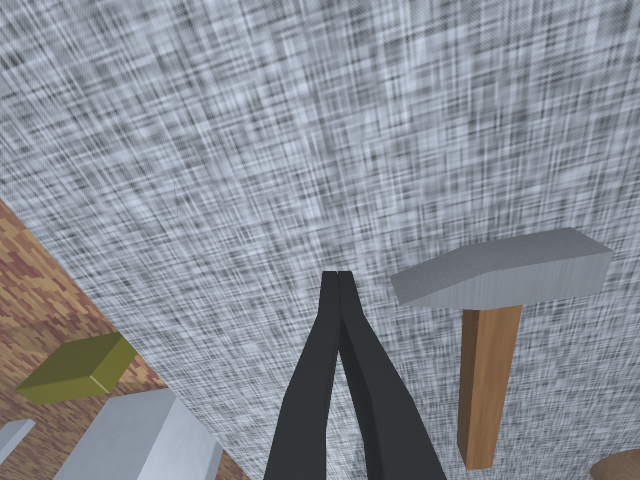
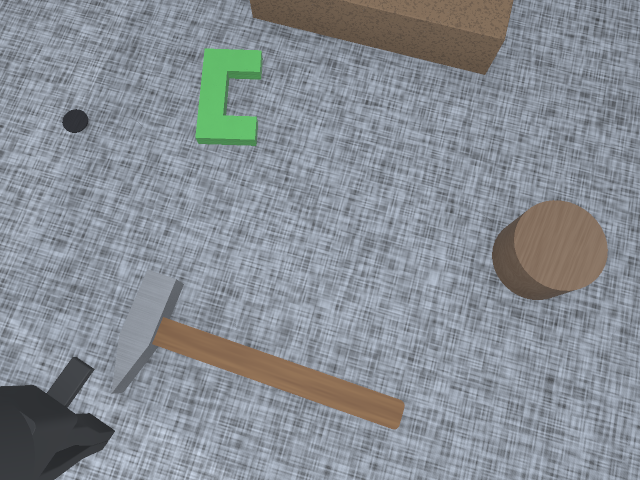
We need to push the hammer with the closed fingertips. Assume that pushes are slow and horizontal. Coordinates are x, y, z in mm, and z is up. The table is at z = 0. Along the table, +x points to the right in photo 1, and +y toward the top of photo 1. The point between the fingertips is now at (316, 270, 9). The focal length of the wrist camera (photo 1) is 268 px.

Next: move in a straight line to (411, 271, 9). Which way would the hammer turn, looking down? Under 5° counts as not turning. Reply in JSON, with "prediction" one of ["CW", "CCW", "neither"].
{"prediction": "neither"}

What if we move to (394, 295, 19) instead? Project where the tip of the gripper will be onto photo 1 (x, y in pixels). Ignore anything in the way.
(512, 260)

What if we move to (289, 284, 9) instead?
(283, 267)
